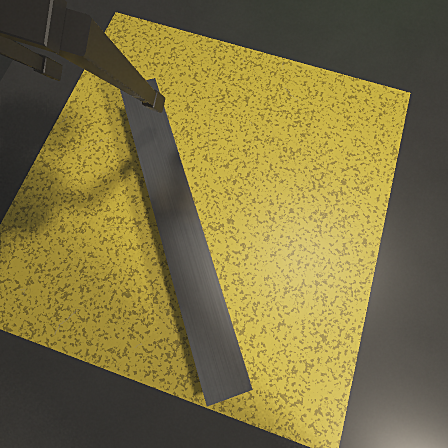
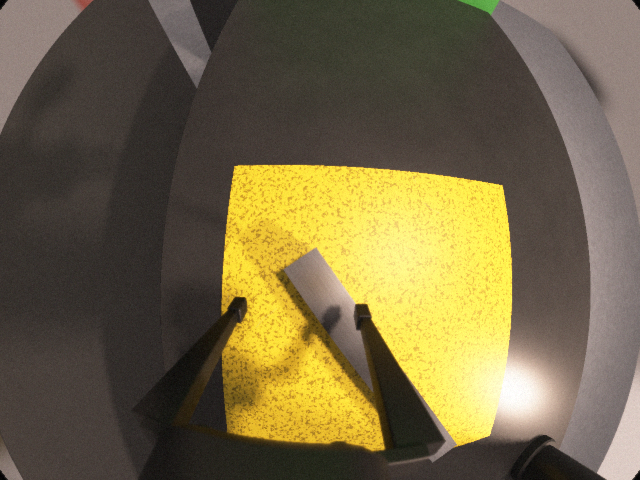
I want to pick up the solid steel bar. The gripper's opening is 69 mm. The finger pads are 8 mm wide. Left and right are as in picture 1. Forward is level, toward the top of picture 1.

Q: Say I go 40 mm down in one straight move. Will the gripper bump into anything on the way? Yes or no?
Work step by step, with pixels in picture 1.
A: Path of the gripper's tip: (106, 87) to (127, 122)
Height above the table: 64 mm to 24 mm
After 33 mm, a finger hits the solid steel bar at (163, 136).
Answer: Yes
